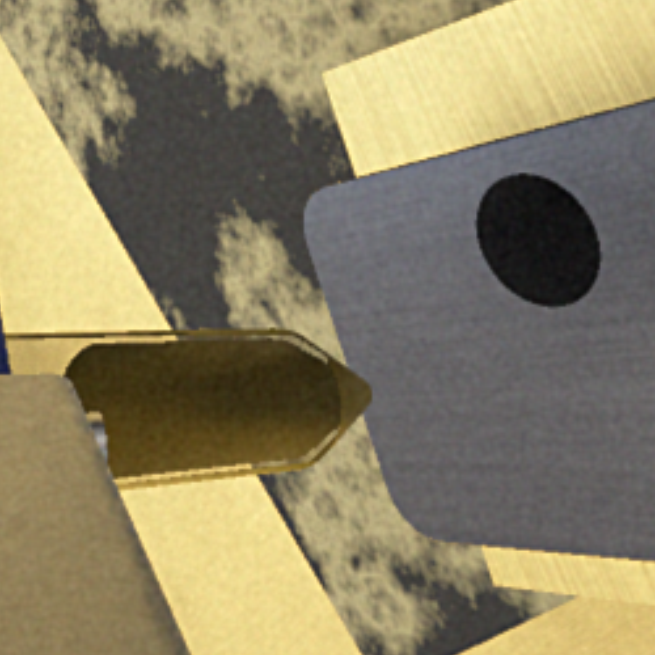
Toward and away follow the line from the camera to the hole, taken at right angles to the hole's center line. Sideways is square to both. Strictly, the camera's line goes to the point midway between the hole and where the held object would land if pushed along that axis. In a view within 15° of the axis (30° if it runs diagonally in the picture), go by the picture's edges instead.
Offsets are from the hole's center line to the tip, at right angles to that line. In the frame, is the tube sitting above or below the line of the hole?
Below
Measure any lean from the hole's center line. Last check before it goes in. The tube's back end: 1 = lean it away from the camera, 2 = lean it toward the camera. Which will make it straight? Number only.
1
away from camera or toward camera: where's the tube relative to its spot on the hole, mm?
away from camera, 11.1 mm
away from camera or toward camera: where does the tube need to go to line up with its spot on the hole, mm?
toward camera, 11.1 mm
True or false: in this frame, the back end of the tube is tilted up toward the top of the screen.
True
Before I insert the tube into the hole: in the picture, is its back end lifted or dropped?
Lifted
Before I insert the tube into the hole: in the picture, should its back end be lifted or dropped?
Dropped
